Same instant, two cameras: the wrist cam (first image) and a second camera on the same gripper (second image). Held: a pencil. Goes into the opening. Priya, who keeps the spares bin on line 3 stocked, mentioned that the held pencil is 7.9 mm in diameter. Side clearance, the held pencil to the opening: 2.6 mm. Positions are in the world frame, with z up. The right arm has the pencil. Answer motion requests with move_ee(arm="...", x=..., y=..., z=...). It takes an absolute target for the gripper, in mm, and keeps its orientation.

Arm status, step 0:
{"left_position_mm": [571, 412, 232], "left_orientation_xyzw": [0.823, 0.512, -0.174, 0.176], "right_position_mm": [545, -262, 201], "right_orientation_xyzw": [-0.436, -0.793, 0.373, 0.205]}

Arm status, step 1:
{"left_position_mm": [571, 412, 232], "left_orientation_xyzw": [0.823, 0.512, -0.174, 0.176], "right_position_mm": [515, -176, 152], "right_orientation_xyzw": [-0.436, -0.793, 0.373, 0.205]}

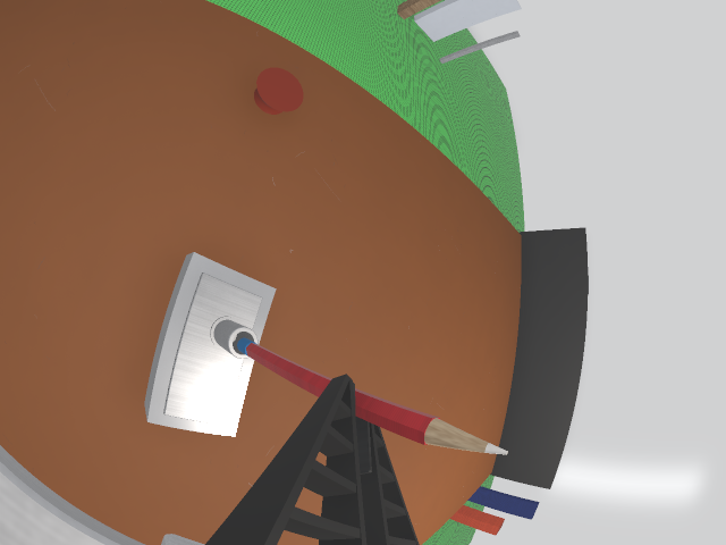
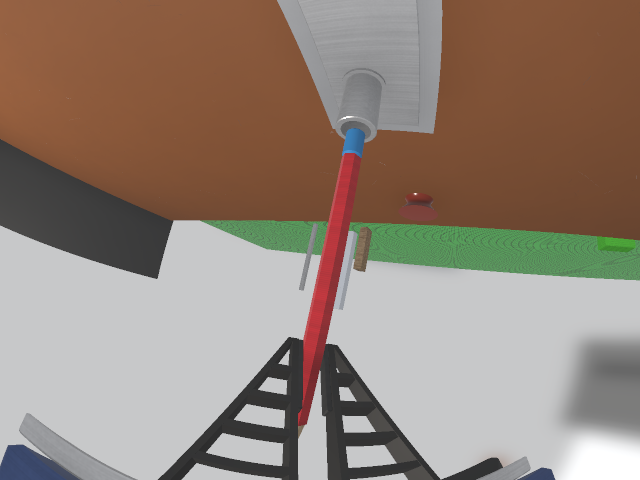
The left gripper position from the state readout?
[571, 412, 232]
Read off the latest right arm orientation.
[-0.436, -0.793, 0.373, 0.205]
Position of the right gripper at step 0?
[545, -262, 201]
